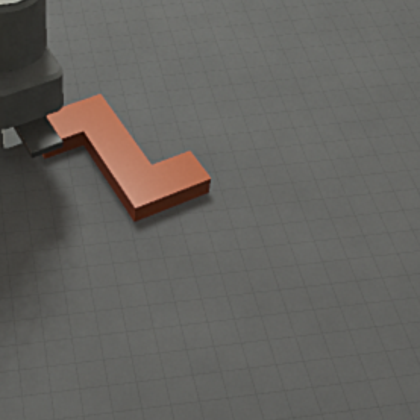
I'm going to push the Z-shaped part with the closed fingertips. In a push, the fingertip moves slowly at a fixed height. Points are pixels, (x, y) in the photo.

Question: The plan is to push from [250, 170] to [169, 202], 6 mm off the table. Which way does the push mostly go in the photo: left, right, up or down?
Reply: left

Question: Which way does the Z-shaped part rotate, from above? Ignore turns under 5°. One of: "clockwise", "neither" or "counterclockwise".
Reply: clockwise
